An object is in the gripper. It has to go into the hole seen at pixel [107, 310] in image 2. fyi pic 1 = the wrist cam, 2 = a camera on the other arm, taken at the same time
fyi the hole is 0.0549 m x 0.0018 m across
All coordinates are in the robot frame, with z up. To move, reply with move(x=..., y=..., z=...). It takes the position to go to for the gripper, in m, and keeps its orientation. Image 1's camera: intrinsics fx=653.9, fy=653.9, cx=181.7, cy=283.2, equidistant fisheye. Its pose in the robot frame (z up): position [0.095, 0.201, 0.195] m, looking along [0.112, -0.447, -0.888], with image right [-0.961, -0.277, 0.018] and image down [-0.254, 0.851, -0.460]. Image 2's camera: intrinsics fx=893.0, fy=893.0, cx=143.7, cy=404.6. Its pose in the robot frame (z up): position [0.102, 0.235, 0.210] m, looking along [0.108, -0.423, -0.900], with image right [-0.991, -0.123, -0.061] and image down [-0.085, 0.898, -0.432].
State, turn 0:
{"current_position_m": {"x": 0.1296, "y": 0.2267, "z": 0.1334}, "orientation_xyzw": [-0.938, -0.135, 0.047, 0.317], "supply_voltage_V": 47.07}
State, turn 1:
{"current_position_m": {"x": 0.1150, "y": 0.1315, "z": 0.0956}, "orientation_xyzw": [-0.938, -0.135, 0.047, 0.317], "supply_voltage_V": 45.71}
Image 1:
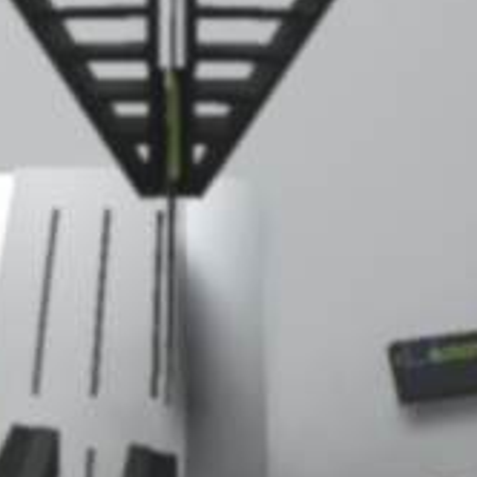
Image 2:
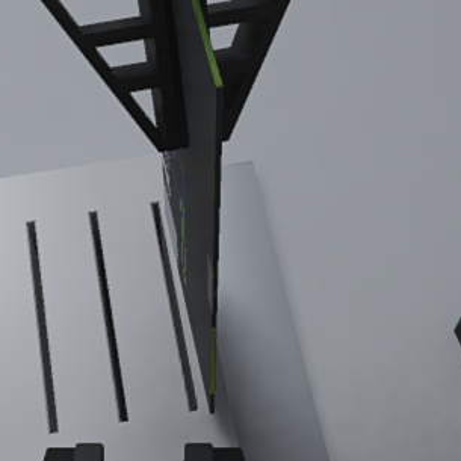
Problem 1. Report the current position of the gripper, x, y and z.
{"x": 0.1150, "y": 0.1315, "z": 0.0956}
